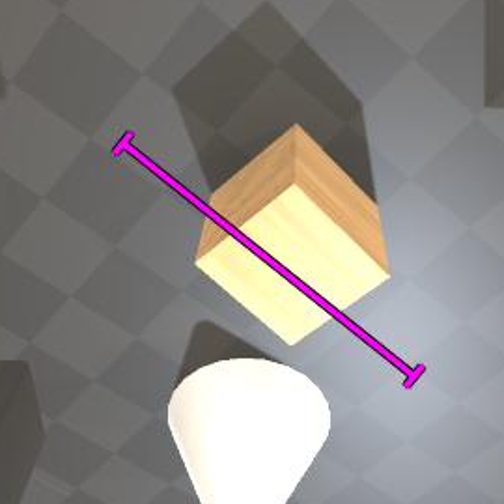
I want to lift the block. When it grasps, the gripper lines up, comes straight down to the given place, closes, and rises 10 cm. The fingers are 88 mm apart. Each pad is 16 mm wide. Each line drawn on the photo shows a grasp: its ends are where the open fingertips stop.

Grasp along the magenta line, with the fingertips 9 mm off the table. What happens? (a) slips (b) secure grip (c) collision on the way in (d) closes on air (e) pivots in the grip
b
